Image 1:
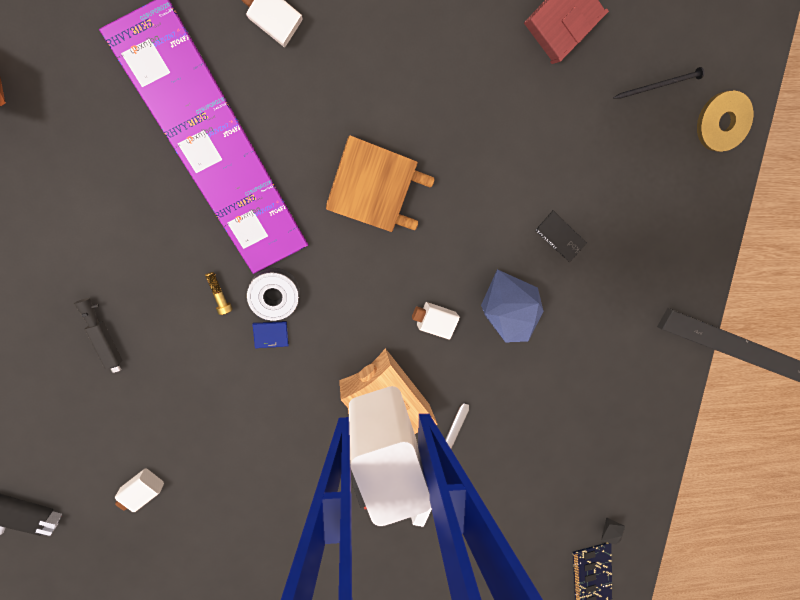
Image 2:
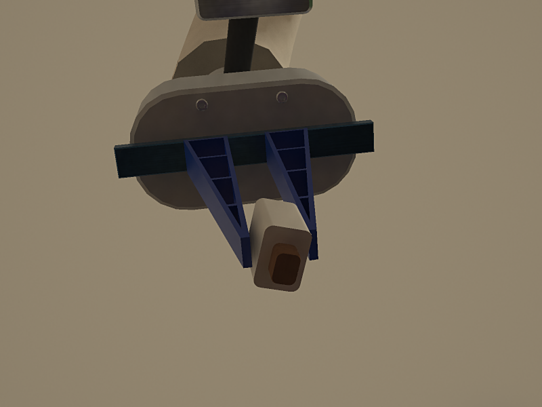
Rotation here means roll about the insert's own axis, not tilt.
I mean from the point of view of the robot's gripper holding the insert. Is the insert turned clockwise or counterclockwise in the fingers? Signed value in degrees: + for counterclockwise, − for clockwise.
16.7
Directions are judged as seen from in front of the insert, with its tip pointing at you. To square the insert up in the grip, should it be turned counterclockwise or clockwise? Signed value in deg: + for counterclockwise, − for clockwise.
16.7
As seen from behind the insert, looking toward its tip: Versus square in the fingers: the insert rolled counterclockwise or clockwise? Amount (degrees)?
16.7° counterclockwise
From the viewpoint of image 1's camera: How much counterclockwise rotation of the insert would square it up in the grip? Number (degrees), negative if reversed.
-16.7
